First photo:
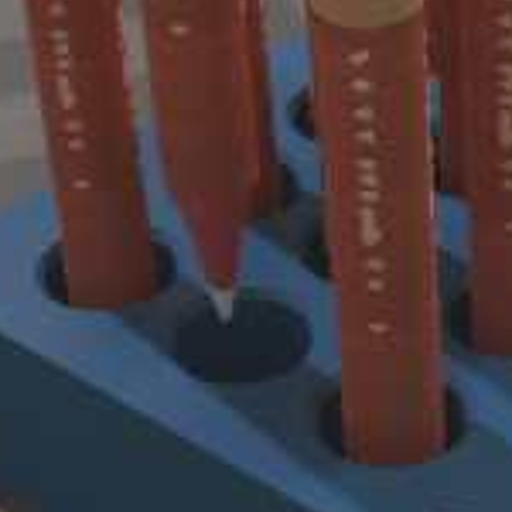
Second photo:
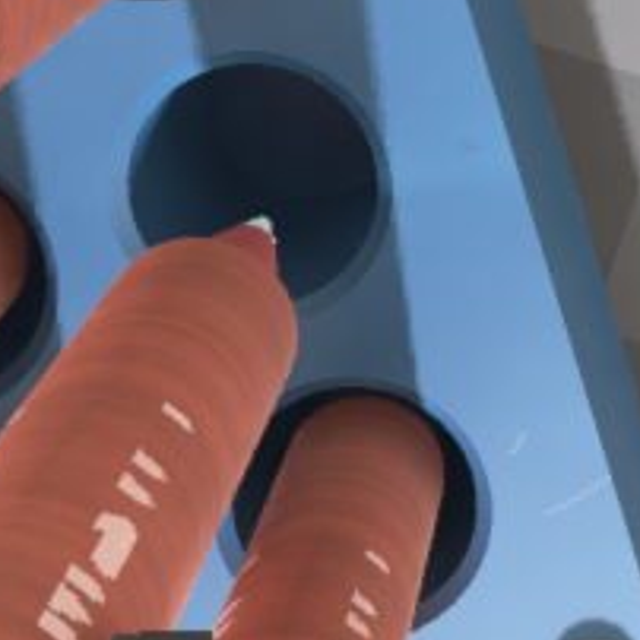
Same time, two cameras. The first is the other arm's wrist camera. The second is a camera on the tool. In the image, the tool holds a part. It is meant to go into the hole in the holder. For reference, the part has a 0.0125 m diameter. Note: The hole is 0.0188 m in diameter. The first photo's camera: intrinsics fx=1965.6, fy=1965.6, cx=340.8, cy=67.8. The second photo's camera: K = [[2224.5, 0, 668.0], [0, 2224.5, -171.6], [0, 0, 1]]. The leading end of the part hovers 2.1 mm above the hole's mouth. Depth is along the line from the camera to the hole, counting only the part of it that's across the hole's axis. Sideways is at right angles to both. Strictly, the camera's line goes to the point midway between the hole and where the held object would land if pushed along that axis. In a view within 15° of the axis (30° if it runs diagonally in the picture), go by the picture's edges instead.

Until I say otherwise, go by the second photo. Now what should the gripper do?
It's lined up and straight, so slide it straight in.
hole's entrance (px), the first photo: [243, 333]
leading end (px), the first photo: [226, 317]
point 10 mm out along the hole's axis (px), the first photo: [236, 272]
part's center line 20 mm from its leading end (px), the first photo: [212, 191]
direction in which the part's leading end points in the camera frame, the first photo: [0.06, 0.87, 0.50]
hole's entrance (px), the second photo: [249, 190]
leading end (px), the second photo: [262, 225]
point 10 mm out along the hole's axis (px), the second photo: [223, 232]
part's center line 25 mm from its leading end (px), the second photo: [189, 348]
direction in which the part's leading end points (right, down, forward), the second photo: [0.00, -0.13, 0.99]
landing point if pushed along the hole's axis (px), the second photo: [267, 217]
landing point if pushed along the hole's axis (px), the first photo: [227, 329]
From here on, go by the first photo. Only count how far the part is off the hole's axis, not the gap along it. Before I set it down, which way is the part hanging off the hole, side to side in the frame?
Left
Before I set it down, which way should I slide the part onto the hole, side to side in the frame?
Right
